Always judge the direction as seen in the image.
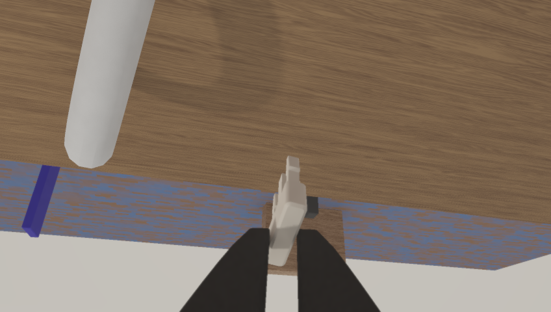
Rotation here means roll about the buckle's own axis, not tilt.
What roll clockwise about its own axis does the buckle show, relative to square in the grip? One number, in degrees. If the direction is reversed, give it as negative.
15.8

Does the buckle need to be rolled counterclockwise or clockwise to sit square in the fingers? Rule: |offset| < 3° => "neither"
counterclockwise
